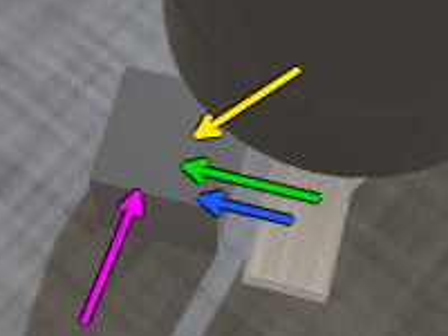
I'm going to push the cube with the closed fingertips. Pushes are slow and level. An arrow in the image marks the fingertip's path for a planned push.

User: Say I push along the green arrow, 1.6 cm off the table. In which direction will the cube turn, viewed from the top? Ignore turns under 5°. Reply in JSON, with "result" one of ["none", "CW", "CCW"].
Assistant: {"result": "none"}
